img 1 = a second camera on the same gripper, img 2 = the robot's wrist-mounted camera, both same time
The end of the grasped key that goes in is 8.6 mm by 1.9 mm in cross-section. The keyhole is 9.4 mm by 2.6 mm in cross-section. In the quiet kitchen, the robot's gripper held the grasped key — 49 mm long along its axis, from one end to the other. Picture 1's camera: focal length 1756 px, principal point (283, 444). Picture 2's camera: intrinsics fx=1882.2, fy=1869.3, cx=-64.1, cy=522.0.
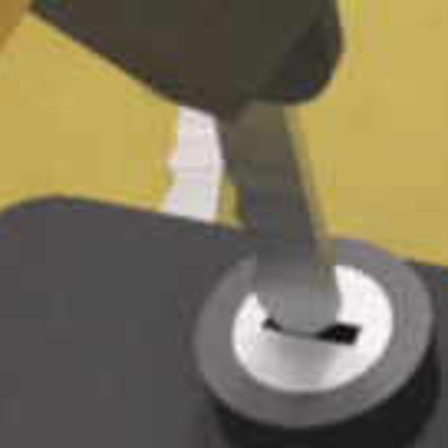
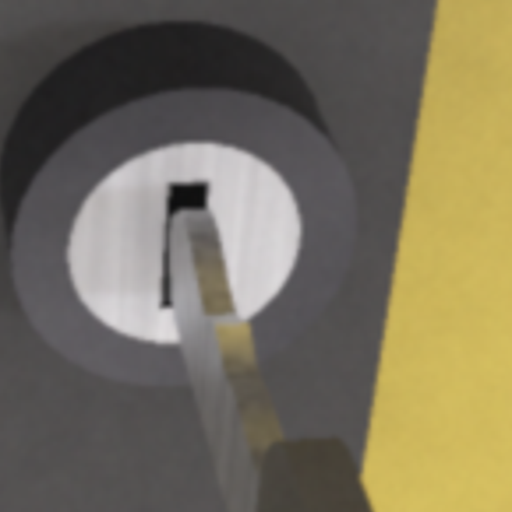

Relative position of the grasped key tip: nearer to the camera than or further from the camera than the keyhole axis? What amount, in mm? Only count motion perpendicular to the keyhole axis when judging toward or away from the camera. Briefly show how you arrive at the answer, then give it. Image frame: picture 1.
Picture 1: tip at (301, 324), keyhole at (311, 327)
Picture 2: tip at (184, 234), keyhole at (184, 246)
Let g be the gap along the axis, d the offset away from picture 1's camera, and s the offset to the right in picture 1
s ≈ -0.8 mm
In picture 1 it looks 0.5 mm out along the axis: 0.64 g + 0.77 d = 0.5
In picture 2 it looks 0.3 mm across the axis (right is positive): 0.97 d + 0.26 s = 0.3
Solving: g = 0.2 mm, d = 0.5 mm
=> further, 0.5 mm
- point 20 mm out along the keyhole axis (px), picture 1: (273, 176)
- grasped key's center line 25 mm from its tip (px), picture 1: (249, 130)
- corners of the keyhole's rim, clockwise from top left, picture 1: (270, 306), (364, 325), (354, 348), (260, 328)
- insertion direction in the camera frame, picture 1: [0.17, 0.56, 0.81]
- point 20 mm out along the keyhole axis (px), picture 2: (242, 437)
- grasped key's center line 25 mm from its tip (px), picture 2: (261, 480)
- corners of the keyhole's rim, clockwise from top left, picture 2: (167, 182), (210, 180), (199, 307), (159, 309)
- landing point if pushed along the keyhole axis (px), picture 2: (184, 233)
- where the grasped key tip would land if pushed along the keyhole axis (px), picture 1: (302, 325)

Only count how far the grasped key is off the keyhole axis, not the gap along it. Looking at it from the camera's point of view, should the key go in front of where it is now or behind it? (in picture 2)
behind
